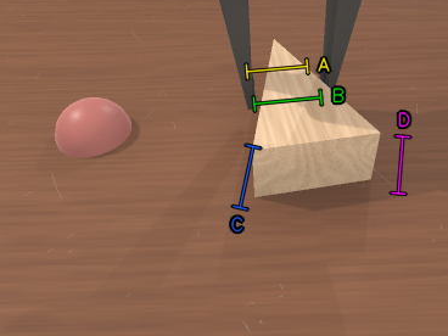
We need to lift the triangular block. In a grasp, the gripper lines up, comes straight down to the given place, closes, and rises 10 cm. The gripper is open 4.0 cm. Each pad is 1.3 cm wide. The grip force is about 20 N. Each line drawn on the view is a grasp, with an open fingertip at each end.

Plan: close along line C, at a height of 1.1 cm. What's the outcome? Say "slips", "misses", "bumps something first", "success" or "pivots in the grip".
bumps something first
